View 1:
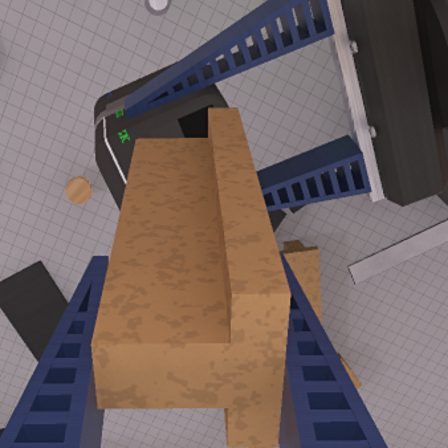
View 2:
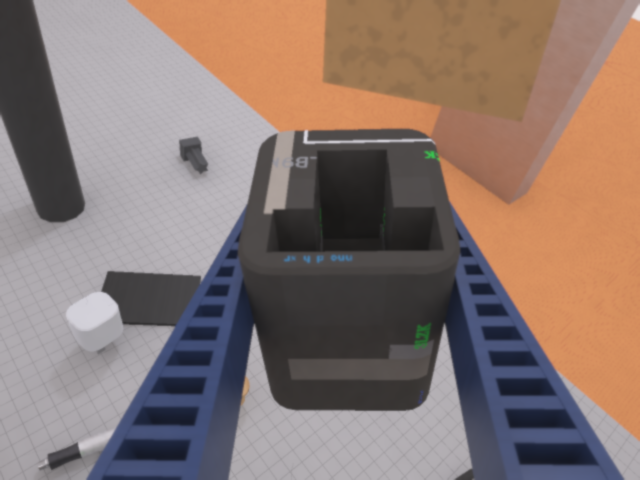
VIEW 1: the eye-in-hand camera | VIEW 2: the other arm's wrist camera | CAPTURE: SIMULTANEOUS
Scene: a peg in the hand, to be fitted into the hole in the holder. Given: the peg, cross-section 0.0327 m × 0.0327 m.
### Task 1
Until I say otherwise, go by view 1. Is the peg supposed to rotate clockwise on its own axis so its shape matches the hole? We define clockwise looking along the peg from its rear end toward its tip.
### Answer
No
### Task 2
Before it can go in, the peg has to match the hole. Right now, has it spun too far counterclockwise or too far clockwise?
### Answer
clockwise
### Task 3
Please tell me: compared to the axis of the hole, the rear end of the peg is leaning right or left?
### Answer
Left
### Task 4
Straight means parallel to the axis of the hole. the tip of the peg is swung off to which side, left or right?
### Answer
right
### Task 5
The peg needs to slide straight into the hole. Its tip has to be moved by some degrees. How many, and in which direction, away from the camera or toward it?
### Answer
4.5 degrees, toward the camera.
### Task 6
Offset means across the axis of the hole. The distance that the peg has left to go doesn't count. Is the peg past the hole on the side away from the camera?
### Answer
No
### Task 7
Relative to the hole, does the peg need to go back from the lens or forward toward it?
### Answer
Back from the lens, 15.8 mm.
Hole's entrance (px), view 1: (183, 168)
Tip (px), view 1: (186, 159)
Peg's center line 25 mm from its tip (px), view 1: (186, 185)
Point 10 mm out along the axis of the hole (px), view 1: (187, 178)
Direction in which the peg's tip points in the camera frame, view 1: [0.01, -0.52, 0.85]
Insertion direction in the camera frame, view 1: [-0.11, -0.55, 0.82]
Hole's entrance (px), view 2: (353, 194)
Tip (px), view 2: (437, 69)
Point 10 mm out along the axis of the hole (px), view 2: (353, 160)
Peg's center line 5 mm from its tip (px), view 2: (443, 41)
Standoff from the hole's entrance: 3.21 cm
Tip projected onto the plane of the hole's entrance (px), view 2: (420, 201)
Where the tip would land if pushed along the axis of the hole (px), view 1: (175, 128)
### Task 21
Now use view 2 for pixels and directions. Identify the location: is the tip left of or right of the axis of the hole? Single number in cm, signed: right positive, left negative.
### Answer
+1.58
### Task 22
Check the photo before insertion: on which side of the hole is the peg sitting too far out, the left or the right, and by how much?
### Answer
The right, 15.8 mm
